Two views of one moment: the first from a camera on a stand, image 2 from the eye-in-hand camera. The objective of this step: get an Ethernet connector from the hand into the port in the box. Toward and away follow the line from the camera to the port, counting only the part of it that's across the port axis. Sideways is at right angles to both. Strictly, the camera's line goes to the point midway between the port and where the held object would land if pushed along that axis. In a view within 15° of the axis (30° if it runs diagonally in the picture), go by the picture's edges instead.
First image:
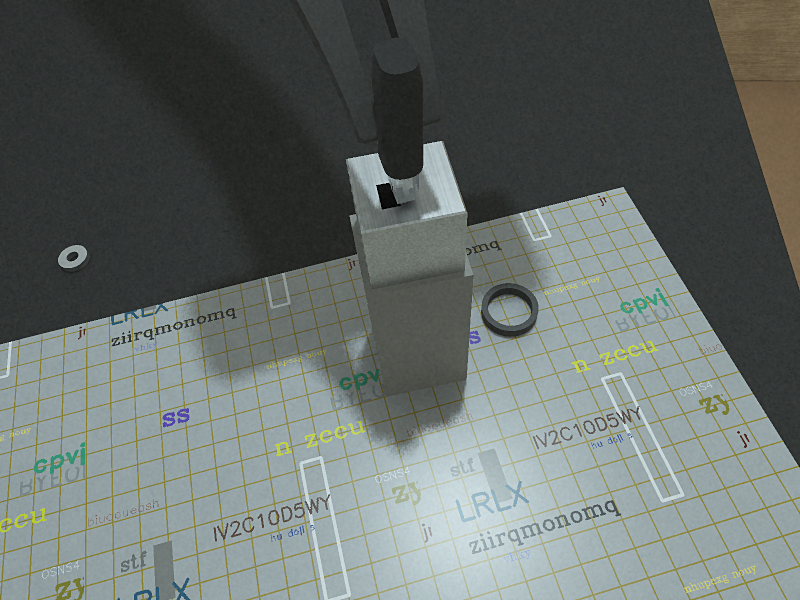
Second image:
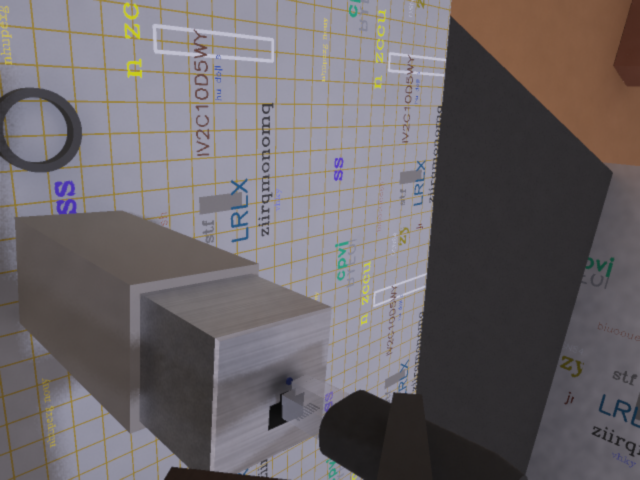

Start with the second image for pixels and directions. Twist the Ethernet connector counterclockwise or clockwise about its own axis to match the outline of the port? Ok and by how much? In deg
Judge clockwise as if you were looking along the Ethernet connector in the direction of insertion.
6° clockwise
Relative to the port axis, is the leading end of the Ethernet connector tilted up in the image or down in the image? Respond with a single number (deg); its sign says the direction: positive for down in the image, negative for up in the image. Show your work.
Leading end at [298, 396]
30 mm back along its center line: [395, 449]
If it were straight, that would be at [392, 454]
The difference has a component of 5.9 px up in the image
At about 4.82 px/mm, that's 5.9 / 4.82 = 1.2 mm
Its rear end leans asin(1.2 / 30) = 2° that way, so its leading end points down in the image
So: 2
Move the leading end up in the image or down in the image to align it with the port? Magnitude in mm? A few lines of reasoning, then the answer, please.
Leading end at [298, 396], port at [286, 410]
Gap along the axis ≈ 2.7 mm
Pushed straight in, it lands at [291, 392]
Its miss has a component of 18.2 px up in the image
Scale that way ≈ 4.06 px/mm
Offset = 18.2 / 4.06 = 4.5 mm
So: 4.5 mm down
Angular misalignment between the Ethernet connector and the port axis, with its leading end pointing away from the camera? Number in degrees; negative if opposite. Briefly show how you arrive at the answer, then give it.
If it were straight, the Ethernet connector would be seen about 52° from end-on
It's seen about 52° from end-on
Its rear end leans 52 - 52 = 0°
So: 0
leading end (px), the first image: [401, 190]
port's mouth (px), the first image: [388, 195]
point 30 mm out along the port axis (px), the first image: [380, 130]
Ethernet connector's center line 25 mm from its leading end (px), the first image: [399, 137]
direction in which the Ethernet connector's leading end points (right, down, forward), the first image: [0.03, 0.50, 0.86]
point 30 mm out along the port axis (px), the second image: [376, 470]
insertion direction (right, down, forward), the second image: [-0.70, -0.21, 0.68]
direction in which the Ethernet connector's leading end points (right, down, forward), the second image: [-0.72, -0.18, 0.66]
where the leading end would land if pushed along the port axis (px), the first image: [402, 195]
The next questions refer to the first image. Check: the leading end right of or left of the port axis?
right
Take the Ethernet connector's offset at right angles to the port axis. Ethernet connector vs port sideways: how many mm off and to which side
4.9 mm, right
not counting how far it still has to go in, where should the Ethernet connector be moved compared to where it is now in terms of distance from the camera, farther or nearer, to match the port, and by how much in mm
farther, 0.7 mm
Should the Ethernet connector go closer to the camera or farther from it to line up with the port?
Farther
